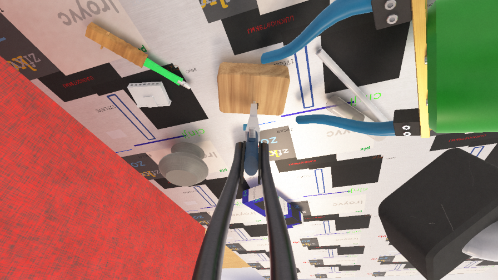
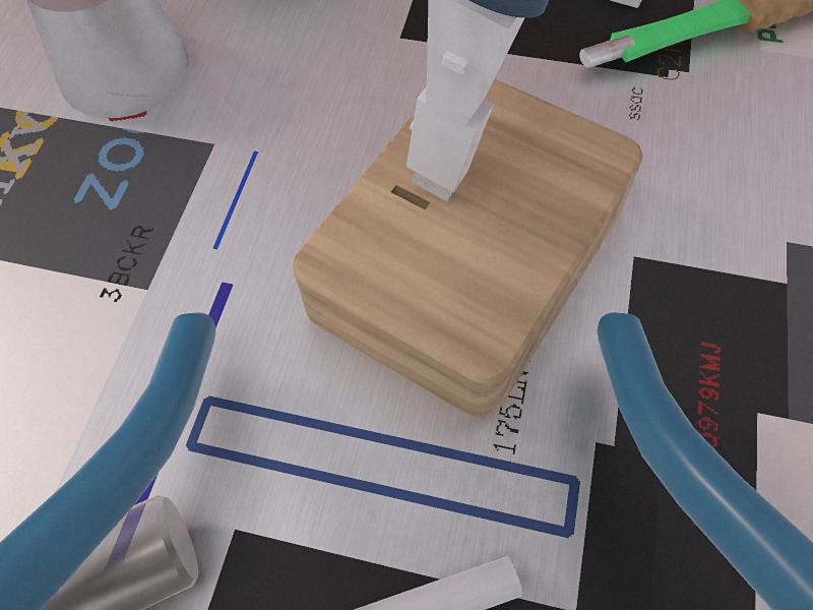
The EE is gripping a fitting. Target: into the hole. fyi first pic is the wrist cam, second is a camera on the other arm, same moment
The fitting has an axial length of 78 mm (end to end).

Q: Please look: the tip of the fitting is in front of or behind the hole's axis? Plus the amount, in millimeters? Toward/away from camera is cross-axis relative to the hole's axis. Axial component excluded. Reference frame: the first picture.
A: In front, 3 mm
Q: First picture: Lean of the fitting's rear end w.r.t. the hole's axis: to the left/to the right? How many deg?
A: Left, 1°
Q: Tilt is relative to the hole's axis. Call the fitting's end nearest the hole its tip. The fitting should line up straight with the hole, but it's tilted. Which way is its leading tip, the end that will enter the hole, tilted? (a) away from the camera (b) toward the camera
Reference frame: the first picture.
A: a
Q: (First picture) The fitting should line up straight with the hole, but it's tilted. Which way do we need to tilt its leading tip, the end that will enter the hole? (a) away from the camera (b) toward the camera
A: b
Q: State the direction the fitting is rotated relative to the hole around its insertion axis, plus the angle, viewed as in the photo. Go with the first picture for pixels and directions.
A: counterclockwise, 3°
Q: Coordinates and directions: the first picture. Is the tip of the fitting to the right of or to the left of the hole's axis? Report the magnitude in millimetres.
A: Left, 3 mm
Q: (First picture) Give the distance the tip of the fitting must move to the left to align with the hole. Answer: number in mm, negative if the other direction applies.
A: -3
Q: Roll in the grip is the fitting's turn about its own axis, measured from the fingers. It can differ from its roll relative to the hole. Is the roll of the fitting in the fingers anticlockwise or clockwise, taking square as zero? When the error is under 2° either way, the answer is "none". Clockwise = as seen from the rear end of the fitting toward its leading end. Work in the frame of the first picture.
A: none
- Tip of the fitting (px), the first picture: (254, 104)
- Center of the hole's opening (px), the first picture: (257, 106)
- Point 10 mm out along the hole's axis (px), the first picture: (257, 113)
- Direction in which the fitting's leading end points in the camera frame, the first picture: [0.04, -0.64, 0.77]
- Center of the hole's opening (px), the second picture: (410, 197)
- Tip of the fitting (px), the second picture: (431, 188)
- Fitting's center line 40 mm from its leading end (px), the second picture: (475, 30)
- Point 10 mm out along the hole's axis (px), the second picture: (409, 163)
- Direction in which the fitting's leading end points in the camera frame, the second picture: [-0.12, 0.42, 0.90]
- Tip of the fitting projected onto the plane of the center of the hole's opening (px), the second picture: (431, 193)
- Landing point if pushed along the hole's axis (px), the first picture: (254, 103)
